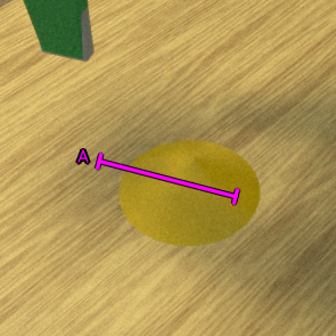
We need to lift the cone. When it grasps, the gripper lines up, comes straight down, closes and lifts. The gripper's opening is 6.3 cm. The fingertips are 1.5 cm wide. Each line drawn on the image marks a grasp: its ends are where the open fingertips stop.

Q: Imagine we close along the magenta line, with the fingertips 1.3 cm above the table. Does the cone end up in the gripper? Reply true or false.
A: false
